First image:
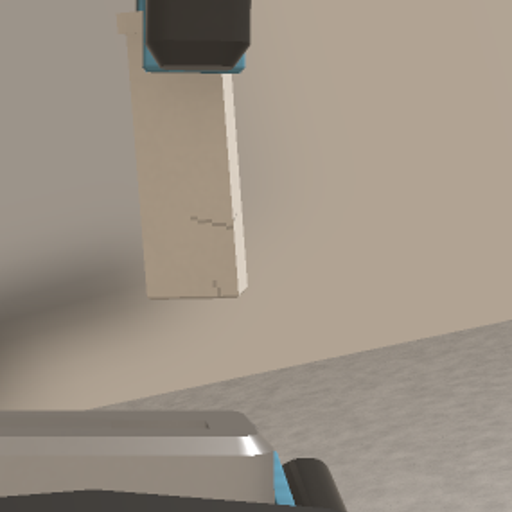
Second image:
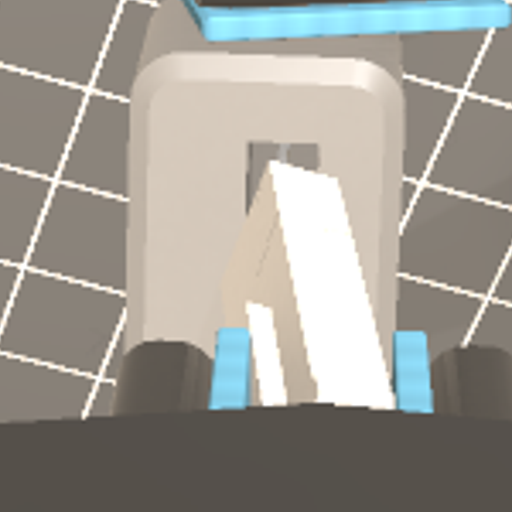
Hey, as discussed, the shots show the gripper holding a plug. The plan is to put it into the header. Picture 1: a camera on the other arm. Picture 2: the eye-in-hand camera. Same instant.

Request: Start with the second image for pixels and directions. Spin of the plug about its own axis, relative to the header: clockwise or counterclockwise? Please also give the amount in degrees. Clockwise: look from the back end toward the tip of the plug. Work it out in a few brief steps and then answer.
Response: Across its tip, its midline runs from [244, 220] to [311, 238]
Matched to the header, that would run from [242, 230] to [313, 228]
So it's rolled about 18° clockwise
Answer: 18° clockwise

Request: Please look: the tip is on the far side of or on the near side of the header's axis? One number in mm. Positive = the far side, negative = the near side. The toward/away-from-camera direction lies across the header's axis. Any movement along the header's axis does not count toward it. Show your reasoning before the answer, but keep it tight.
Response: The second image: tip at [277, 229], header at [281, 207]
The first image: tip at [197, 295], header at [159, 424]
Let g be the gap along the axis, d the offset away from the second image's camera, and s the offset to the right in the second image
s ≈ -0.1 mm
In the second image it looks 1.4 mm out along the axis: 0.39 g + 0.92 d = 1.4
In the first image it looks 12.3 mm out along the axis: 0.99 g - 0.16 s = 12.3
Solving: g = 12.4 mm, d = -3.7 mm
Answer: -3.7

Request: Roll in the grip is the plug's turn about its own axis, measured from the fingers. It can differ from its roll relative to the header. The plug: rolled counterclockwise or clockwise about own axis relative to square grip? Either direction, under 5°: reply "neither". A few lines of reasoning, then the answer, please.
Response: Across its tip, its midline runs from [244, 220] to [311, 238]
Square in the fingers, that would run from [242, 231] to [313, 228]
So it's rolled about 20° clockwise
Answer: clockwise

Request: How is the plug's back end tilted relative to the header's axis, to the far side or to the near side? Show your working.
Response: Tip at [277, 229]
10 mm back along its center line: [293, 312]
If it were straight, that would be at [272, 299]
The difference has a component of 12.3 px to the far side
At about 15.92 px/mm, that's 12.3 / 15.92 = 0.8 mm
Its back end leans asin(0.8 / 10) = 5° that way, so its tip points to the near side
Answer: far side
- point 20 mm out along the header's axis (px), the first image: [158, 217]
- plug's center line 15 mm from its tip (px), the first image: [186, 141]
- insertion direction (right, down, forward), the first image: [0.00, 1.00, -0.07]
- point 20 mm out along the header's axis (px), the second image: [271, 340]
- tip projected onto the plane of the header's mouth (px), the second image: [283, 155]
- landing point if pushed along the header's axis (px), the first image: [198, 424]
